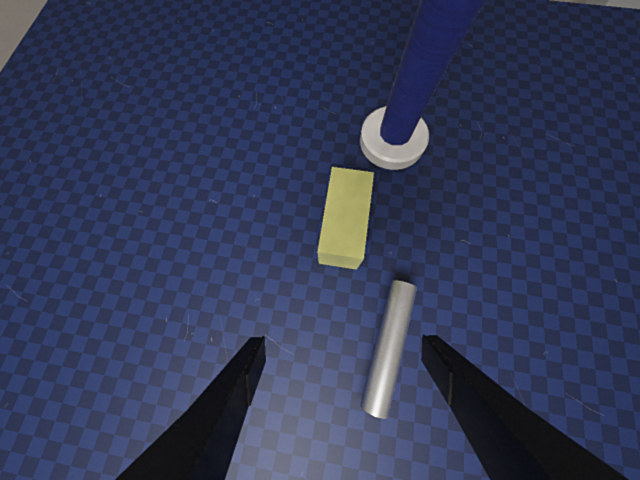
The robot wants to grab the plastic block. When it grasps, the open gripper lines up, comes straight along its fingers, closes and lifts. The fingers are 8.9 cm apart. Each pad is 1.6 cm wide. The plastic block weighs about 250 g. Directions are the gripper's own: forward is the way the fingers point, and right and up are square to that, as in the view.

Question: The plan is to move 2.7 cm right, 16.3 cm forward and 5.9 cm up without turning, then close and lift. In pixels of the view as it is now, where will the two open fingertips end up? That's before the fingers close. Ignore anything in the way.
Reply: (317, 221) and (394, 220)

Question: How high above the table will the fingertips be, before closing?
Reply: 3.0 cm

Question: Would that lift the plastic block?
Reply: Yes.
